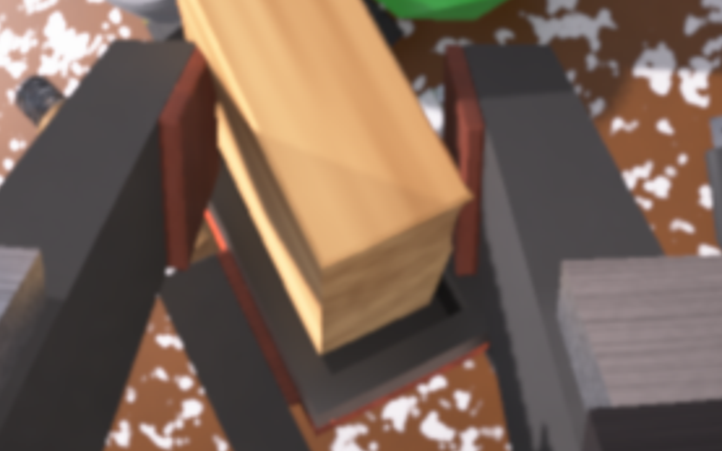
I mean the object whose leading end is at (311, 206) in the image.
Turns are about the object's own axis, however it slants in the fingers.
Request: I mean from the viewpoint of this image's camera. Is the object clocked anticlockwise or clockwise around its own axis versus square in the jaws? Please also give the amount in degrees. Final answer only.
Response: Anticlockwise, 27°
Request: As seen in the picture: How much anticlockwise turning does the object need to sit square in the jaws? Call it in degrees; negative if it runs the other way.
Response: -27
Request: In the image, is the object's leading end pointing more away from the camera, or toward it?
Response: Away
